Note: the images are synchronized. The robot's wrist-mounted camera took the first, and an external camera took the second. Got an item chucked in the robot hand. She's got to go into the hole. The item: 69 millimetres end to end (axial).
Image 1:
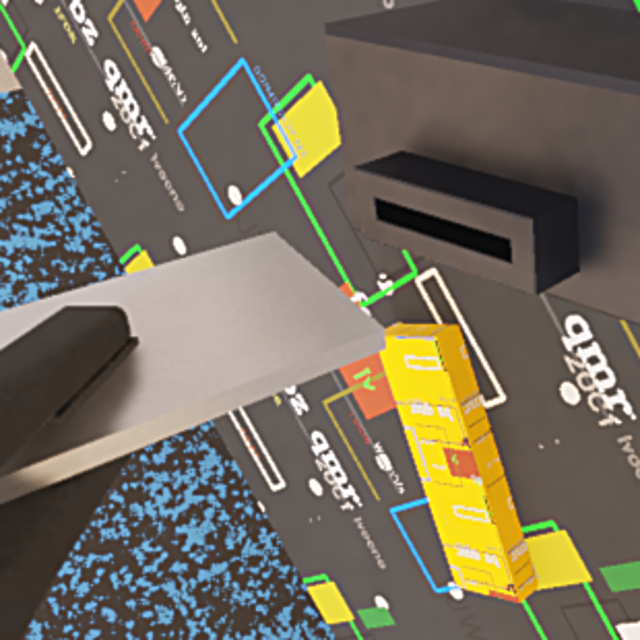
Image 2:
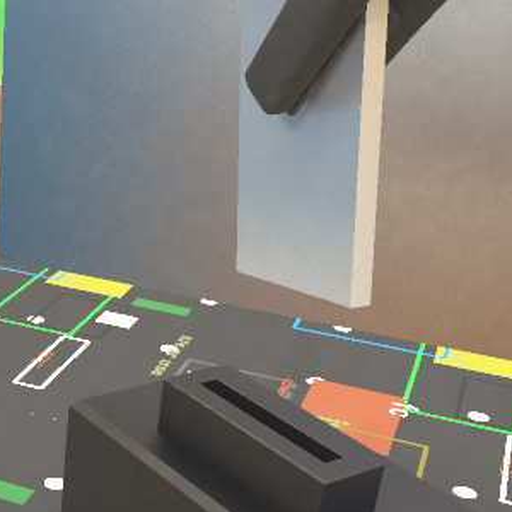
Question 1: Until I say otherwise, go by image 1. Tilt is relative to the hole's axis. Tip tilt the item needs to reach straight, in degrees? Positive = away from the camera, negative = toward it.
+9°
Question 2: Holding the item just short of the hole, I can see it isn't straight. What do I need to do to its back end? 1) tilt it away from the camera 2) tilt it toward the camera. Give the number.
2
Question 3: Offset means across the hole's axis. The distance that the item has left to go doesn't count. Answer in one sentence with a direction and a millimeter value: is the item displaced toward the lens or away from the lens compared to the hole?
It is displaced 2.0 mm toward the lens.
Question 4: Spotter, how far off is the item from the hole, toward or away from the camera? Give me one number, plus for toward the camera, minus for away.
+2.0 mm
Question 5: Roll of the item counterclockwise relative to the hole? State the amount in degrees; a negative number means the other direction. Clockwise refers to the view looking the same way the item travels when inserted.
-10
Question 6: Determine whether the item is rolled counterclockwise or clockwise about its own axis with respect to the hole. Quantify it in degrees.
10° clockwise
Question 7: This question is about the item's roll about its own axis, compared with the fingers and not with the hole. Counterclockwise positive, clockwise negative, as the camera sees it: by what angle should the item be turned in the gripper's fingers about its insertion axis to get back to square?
10°
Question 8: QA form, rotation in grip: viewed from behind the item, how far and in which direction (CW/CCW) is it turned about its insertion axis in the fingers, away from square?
10° CW
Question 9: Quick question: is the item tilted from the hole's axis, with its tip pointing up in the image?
No
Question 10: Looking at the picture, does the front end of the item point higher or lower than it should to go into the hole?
lower
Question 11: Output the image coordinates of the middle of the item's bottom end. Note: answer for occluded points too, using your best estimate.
(327,287)
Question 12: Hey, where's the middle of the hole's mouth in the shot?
(439,229)
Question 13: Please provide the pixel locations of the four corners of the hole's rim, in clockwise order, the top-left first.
(373,197), (510,239), (511,263), (376,219)
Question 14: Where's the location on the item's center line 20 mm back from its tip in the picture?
(215,325)
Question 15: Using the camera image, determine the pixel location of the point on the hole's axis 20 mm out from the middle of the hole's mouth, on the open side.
(360,263)
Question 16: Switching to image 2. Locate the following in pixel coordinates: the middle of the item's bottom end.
(298,287)
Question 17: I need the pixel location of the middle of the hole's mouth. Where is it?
(267,417)
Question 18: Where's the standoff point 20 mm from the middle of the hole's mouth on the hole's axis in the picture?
(282,327)
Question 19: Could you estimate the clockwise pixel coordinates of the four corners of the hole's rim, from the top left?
(199,382), (216,378), (343,456), (325,462)
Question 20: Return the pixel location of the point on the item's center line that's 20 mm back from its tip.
(302,181)
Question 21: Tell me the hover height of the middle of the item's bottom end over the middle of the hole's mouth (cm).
2.94
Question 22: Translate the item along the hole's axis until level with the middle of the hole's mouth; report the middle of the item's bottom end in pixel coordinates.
(274,423)
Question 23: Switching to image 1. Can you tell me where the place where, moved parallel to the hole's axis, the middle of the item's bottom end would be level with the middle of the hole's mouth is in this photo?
(448,233)
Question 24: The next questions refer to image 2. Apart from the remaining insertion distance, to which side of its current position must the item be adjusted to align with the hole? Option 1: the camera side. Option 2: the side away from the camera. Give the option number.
2
